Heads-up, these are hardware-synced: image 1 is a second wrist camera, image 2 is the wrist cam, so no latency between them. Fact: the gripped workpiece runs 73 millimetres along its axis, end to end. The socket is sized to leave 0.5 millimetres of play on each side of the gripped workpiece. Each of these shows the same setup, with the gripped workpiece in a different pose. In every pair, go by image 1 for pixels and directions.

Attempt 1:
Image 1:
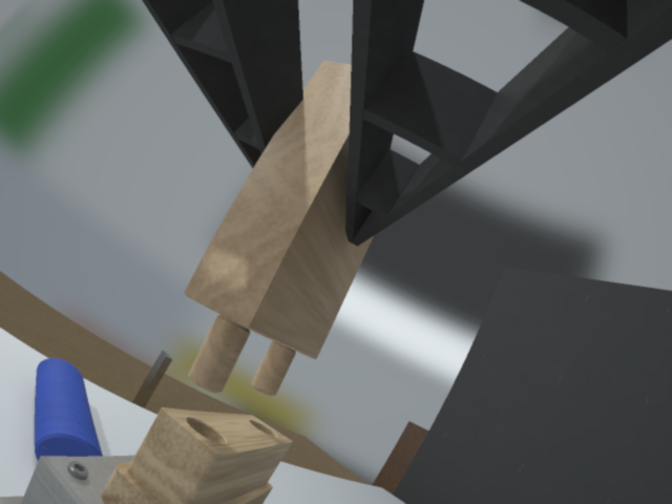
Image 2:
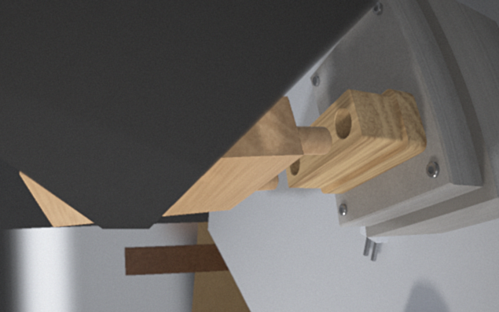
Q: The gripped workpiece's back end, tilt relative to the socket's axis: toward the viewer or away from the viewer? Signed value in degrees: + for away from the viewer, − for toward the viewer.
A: -1

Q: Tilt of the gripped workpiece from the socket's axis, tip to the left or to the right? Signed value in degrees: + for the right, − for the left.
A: 5

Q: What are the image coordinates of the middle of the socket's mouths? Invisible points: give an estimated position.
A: (240, 429)

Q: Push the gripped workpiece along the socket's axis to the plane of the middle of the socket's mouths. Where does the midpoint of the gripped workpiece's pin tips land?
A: (222, 416)

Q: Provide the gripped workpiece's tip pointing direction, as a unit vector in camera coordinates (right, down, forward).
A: [-0.42, 0.87, -0.25]

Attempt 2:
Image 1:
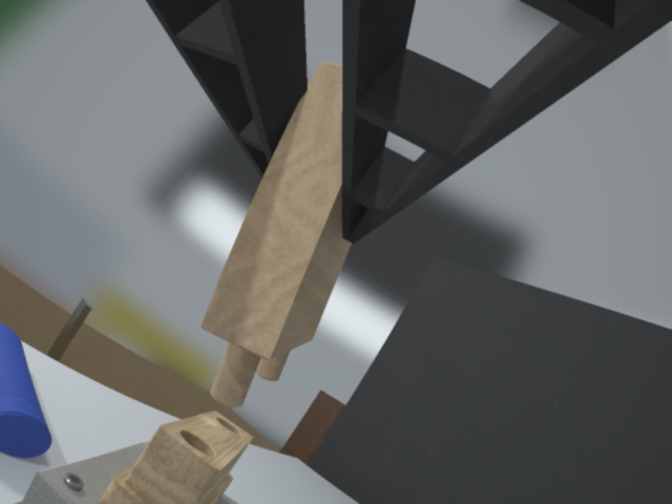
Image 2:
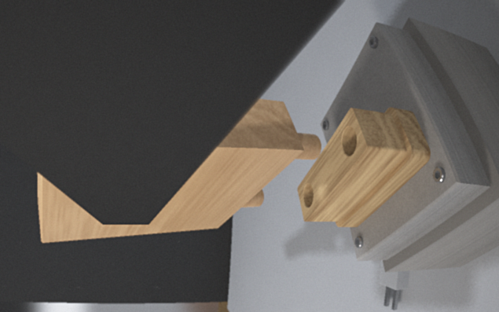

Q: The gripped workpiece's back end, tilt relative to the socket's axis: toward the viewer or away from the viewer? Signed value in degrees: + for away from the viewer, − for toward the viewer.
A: -12

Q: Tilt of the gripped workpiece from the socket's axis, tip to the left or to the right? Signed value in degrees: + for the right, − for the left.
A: 12

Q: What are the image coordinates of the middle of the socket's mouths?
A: (216, 433)

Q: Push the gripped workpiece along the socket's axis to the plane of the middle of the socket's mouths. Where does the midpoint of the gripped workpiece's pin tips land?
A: (218, 432)

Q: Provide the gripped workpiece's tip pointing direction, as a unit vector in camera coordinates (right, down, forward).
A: [-0.38, 0.92, -0.10]

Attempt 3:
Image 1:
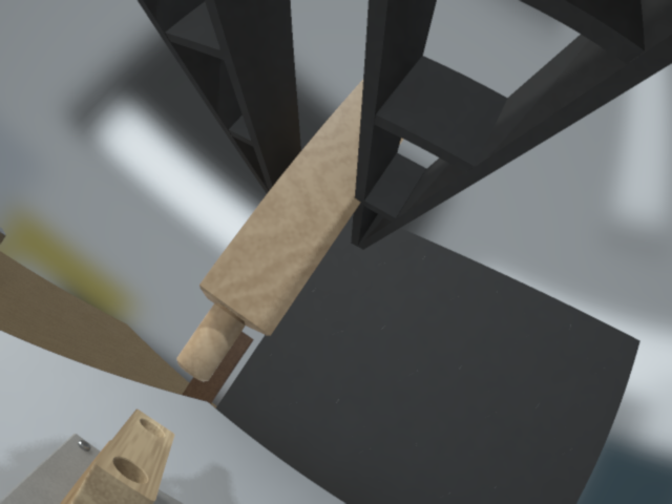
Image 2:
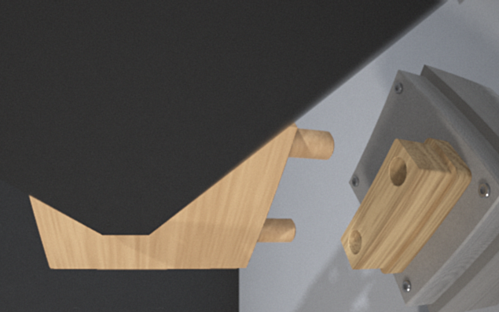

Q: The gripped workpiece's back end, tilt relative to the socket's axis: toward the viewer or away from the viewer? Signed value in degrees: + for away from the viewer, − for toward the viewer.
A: 0

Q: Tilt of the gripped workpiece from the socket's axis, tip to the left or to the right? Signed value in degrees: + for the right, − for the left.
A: 0

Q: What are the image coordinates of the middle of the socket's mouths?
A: (143, 445)

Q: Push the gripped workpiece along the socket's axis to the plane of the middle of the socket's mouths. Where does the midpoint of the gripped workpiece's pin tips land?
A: (135, 453)

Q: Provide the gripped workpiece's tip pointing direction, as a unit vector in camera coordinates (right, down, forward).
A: [-0.53, 0.80, -0.28]

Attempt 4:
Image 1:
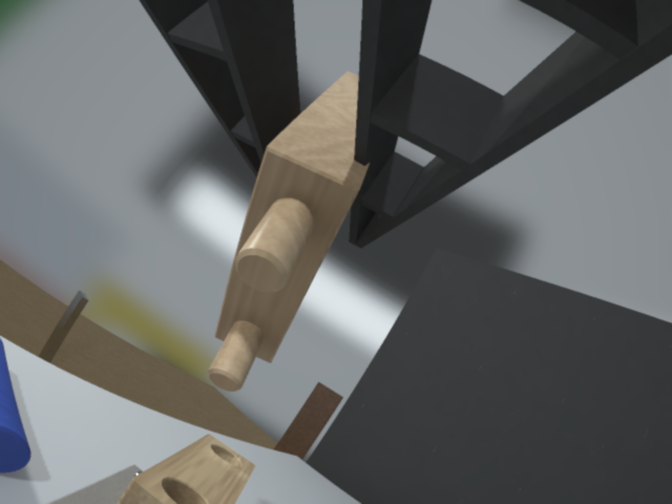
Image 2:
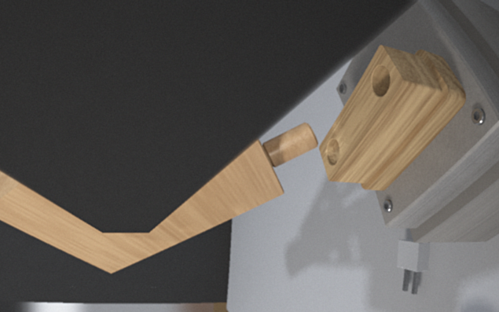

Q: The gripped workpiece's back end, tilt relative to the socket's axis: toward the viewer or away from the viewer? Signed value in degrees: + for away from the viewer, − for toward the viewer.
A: 34

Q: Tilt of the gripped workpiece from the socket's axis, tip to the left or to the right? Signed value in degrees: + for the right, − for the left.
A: 8

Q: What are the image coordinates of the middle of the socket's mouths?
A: (210, 471)

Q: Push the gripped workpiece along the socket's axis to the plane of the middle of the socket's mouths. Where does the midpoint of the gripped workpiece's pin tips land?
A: (154, 464)

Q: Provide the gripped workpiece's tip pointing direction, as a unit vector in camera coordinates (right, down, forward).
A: [-0.23, 0.61, -0.76]

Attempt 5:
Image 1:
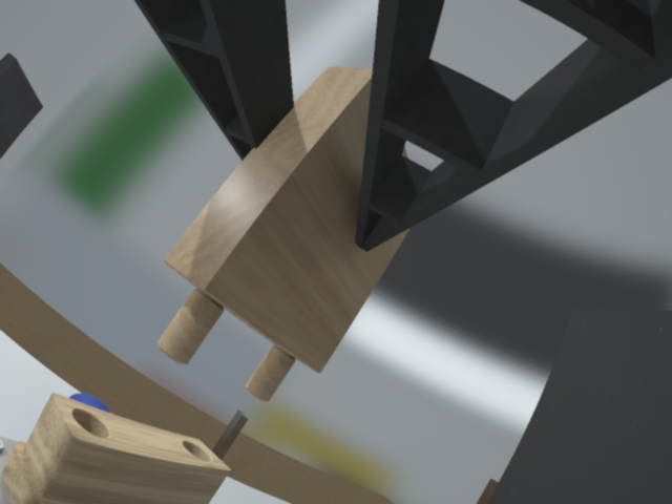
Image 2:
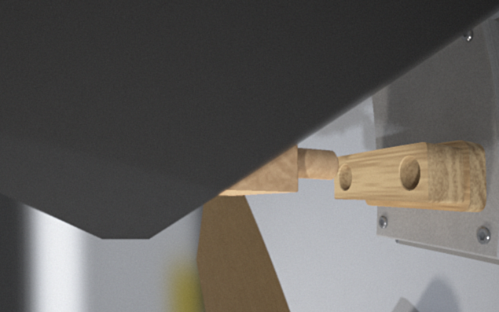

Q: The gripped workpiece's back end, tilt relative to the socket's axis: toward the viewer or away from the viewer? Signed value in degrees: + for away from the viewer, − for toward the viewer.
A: -1

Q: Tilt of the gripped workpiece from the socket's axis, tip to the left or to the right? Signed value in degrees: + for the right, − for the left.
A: -1

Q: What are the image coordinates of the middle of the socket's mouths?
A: (150, 440)

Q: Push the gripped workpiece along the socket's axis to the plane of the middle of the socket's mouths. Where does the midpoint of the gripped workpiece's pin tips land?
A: (174, 448)

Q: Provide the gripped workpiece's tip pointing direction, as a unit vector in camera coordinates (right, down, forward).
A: [-0.53, 0.80, -0.28]
